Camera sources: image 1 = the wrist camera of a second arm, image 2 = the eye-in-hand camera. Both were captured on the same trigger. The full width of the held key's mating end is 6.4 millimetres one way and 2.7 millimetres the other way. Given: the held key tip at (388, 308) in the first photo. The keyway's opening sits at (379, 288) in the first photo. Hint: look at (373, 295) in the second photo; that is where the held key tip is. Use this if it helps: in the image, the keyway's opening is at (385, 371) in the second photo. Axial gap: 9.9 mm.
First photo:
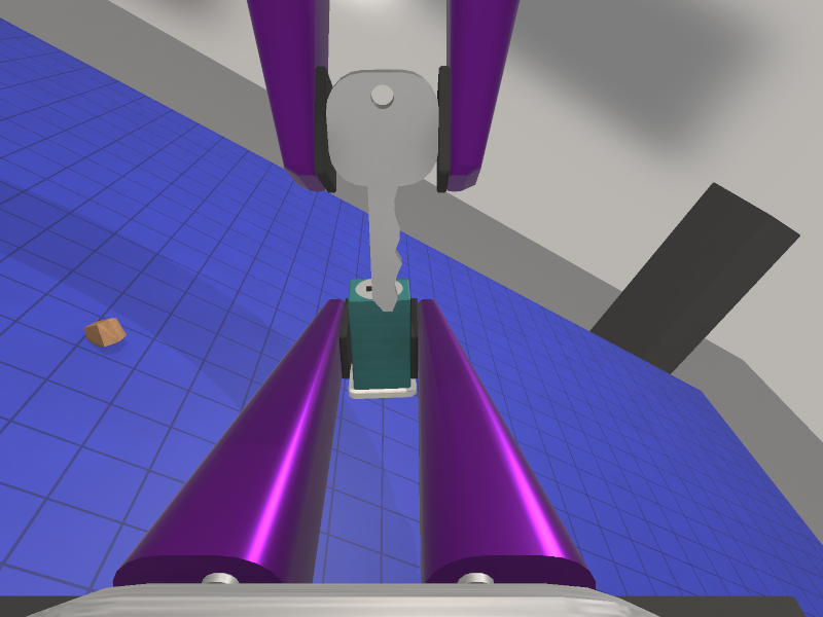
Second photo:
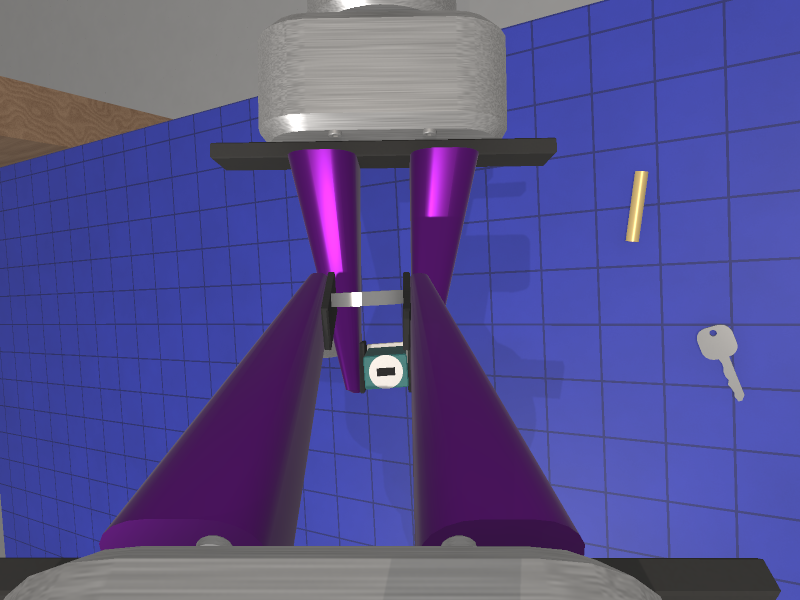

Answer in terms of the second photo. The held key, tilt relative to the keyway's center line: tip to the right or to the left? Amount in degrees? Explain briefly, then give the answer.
Tip at (373, 295)
30 mm back along its center line: (369, 297)
If it were straight, that would be at (369, 297)
The difference has a component of 0.0 px to the left
At about 3.41 px/mm, that's 0.0 / 3.41 = 0.0 mm
Its rear end leans asin(0.0 / 30) = 0° that way
=> 0°

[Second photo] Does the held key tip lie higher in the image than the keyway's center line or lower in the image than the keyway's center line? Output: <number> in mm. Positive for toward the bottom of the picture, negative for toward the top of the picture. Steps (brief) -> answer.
Tip at (373, 295), keyway at (385, 371)
Gap along the axis ≈ 9.9 mm
Pushed straight in, it lands at (375, 295)
Its miss has a component of 76.3 px toward the top of the picture
Scale that way ≈ 2.74 px/mm
Offset = 76.3 / 2.74 = 27.8 mm
=> -27.8

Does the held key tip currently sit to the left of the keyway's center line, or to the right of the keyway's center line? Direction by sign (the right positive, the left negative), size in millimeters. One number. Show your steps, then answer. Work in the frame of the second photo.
Tip at (373, 295), keyway at (385, 371)
Gap along the axis ≈ 9.9 mm
Pushed straight in, it lands at (375, 295)
Its miss has a component of 10.8 px to the left
Scale that way ≈ 2.74 px/mm
Offset = 10.8 / 2.74 = 3.9 mm
=> -3.9

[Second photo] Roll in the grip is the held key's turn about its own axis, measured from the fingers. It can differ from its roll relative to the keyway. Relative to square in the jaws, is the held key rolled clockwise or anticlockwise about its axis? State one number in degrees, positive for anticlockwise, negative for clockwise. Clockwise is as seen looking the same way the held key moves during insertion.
3

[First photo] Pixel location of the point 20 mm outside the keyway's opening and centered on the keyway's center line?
(376, 216)

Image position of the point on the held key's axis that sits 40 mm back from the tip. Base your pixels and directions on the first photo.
(382, 113)

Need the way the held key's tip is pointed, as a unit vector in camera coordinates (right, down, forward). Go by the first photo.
[0.00, 0.87, 0.49]

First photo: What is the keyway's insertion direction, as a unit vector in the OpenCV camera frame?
[0.00, 0.87, 0.49]

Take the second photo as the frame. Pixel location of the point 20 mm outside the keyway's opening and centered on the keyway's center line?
(384, 380)

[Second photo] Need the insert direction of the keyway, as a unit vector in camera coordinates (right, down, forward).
[0.00, -0.02, 1.00]

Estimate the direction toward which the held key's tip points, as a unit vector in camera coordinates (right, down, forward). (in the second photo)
[0.00, -0.02, 1.00]

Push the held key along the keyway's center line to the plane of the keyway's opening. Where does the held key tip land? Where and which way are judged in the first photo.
(389, 347)

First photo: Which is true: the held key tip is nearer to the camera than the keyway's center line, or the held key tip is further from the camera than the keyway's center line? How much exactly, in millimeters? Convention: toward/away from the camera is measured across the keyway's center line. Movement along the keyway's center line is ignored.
Nearer, 28.0 mm
